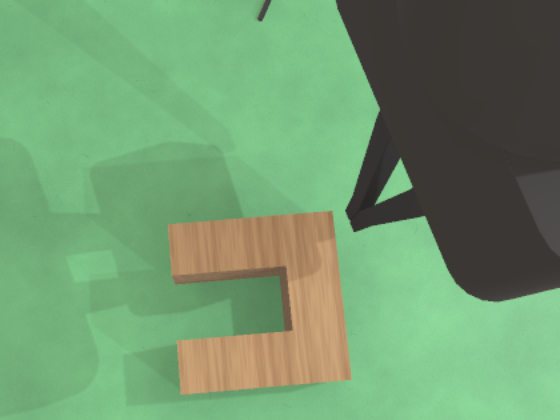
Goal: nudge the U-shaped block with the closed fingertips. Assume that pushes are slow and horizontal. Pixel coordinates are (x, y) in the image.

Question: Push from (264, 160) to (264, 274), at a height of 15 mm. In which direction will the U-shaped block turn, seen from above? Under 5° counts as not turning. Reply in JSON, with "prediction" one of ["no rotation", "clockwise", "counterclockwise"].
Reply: {"prediction": "no rotation"}
